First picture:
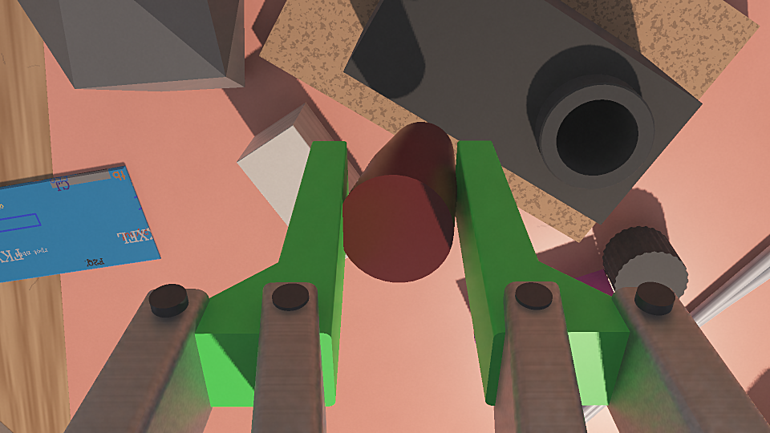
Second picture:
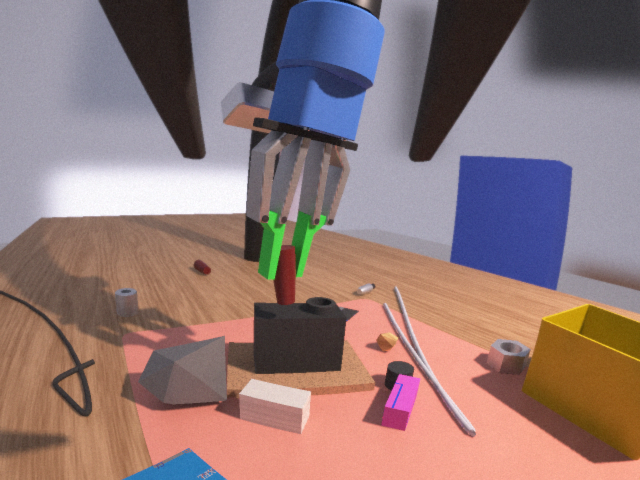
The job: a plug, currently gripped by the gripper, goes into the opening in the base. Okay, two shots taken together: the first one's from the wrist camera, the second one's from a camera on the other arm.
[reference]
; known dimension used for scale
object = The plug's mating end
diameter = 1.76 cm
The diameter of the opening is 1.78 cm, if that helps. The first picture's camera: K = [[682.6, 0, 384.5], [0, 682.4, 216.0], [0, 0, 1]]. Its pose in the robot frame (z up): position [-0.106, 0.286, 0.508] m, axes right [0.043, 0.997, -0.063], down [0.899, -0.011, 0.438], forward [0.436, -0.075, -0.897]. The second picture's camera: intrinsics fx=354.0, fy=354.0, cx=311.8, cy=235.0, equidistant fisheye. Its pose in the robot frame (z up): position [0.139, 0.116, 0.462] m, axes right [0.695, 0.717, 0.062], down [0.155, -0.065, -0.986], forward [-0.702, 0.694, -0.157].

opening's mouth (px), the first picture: [597, 138]
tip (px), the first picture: [421, 152]
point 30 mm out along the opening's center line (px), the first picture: [632, 193]
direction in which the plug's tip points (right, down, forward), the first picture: [0.15, -0.38, 0.91]
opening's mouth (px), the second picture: [321, 301]
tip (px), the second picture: [286, 301]
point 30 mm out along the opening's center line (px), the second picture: [323, 267]
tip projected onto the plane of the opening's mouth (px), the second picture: [285, 311]
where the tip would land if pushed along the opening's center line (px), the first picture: [422, 140]
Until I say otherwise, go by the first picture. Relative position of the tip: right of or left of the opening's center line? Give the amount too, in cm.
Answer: 3.68 cm left
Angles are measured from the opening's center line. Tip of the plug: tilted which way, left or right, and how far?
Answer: 3° to the right
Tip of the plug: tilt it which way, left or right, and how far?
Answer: 3° to the left
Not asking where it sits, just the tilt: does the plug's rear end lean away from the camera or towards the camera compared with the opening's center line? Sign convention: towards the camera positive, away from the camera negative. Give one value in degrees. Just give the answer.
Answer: 5
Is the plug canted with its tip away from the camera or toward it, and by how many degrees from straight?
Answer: Tip away from the camera, 5°
